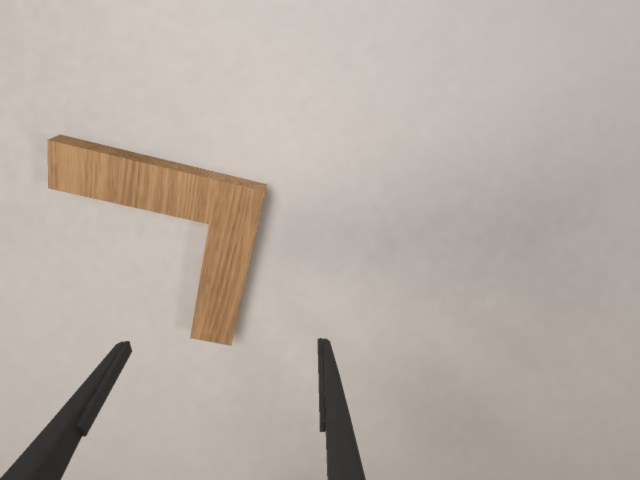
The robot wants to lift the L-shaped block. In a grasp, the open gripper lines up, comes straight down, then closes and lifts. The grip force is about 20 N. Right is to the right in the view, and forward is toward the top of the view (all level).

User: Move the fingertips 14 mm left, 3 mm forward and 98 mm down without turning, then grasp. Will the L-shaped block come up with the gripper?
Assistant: Yes
